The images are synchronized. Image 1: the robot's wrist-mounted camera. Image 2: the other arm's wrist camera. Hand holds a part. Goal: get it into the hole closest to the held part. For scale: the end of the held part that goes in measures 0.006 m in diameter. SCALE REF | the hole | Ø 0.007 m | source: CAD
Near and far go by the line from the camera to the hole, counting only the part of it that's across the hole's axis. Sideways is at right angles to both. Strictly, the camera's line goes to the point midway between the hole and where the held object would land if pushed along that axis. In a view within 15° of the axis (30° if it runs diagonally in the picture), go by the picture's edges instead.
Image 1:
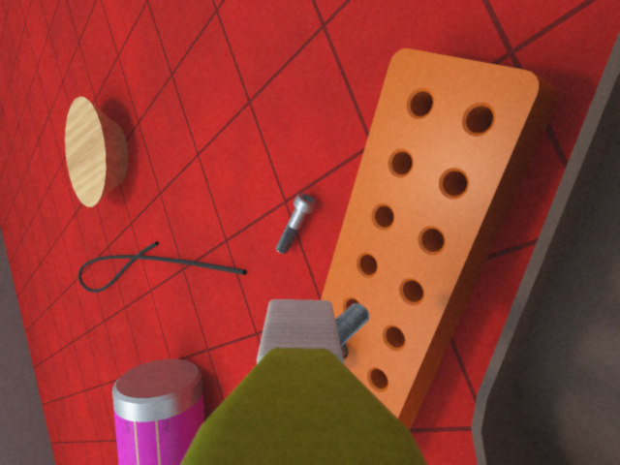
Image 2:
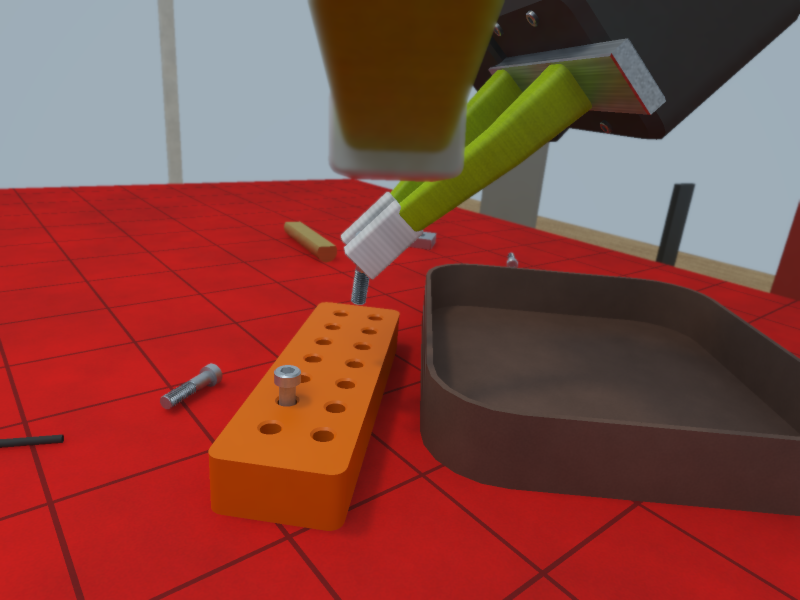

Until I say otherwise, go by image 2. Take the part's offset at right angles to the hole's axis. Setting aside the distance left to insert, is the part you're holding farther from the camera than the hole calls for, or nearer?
Farther

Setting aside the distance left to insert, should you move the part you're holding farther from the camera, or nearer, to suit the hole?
Nearer

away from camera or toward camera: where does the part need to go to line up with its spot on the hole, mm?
toward camera, 0.7 mm

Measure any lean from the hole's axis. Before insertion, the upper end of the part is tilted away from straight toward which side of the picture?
Right

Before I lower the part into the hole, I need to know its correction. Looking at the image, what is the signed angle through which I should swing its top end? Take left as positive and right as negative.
5°

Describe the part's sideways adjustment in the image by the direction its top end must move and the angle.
Left, 5°

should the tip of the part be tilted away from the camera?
no
